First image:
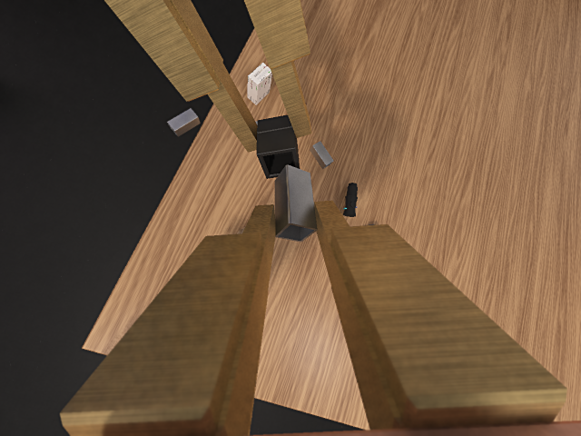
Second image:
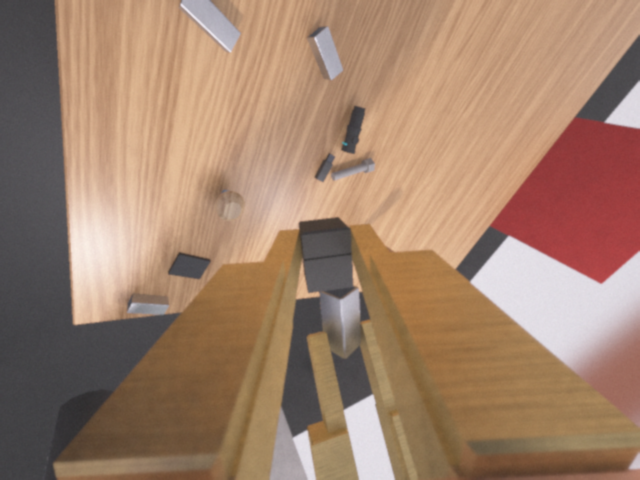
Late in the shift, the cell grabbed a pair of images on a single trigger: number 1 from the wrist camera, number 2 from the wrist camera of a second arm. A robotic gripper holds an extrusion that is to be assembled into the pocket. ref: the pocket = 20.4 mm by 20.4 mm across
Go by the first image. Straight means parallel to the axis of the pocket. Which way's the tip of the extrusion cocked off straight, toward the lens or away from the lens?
Away
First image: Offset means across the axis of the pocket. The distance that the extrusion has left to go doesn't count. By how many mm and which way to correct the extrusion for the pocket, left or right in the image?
8.6 mm left
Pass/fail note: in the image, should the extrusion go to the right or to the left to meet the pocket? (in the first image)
To the left
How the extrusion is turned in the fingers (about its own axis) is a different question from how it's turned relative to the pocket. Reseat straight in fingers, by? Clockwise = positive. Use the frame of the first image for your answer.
-32°
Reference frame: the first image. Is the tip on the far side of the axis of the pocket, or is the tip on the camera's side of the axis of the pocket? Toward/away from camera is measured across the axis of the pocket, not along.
Far side
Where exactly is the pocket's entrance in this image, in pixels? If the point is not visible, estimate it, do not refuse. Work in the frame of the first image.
(279, 164)
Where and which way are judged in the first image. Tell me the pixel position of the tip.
(292, 177)
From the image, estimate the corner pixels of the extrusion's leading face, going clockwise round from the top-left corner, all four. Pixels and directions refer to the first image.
(286, 164), (311, 173), (297, 189), (273, 181)
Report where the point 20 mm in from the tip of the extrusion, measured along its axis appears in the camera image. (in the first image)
(293, 200)
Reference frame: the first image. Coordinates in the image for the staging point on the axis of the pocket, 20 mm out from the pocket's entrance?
(280, 186)
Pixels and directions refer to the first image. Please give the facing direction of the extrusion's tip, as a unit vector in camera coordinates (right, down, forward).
[-0.05, -0.86, 0.51]
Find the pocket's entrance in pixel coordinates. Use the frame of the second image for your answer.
(326, 279)
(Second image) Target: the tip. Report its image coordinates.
(338, 289)
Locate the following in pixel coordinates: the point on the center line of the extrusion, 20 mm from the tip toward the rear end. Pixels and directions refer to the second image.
(340, 314)
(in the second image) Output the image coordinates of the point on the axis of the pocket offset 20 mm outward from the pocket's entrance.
(328, 305)
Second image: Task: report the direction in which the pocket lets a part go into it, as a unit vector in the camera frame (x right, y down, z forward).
[-0.08, -0.94, -0.32]
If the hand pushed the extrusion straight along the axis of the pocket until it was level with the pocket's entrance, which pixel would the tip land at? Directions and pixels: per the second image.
(337, 275)
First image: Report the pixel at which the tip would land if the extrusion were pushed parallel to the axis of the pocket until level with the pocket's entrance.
(291, 166)
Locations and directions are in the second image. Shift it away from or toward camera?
Toward
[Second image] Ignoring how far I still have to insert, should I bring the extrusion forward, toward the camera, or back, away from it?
I should bring it forward.
